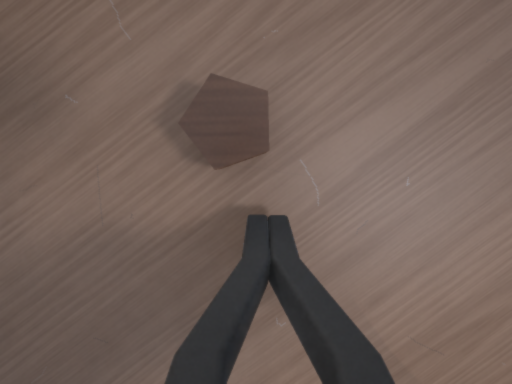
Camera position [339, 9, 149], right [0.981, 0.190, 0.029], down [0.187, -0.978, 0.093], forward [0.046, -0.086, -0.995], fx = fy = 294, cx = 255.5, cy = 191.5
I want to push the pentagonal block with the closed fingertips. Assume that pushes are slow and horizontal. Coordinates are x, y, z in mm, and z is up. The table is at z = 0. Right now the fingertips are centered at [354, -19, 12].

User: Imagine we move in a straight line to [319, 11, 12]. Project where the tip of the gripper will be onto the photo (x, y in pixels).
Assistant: [205, 152]

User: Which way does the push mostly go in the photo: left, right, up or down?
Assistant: up

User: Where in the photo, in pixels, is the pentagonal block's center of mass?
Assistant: [230, 126]

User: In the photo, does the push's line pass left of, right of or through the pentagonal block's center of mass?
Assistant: Left of it

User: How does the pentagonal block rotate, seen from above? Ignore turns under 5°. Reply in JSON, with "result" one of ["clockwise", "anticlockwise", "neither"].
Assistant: {"result": "clockwise"}

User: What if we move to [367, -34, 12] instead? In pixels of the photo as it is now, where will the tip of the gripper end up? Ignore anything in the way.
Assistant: [288, 264]

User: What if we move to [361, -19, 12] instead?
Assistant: [281, 231]
